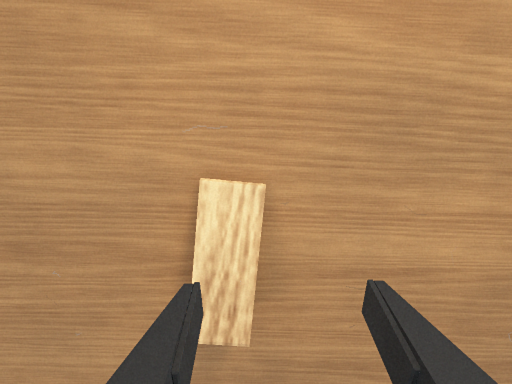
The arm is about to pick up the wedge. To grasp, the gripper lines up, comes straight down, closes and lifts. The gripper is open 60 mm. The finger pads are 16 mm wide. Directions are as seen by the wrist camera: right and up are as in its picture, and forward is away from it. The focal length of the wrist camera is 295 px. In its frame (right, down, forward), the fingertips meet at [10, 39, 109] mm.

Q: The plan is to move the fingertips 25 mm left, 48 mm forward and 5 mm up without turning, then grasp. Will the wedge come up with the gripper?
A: Yes.

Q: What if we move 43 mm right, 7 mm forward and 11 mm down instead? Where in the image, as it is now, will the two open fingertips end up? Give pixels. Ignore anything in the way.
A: [314, 319] and [465, 317]

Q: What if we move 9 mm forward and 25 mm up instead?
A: [206, 227] and [355, 225]

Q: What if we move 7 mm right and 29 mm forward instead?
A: [228, 275] and [356, 273]
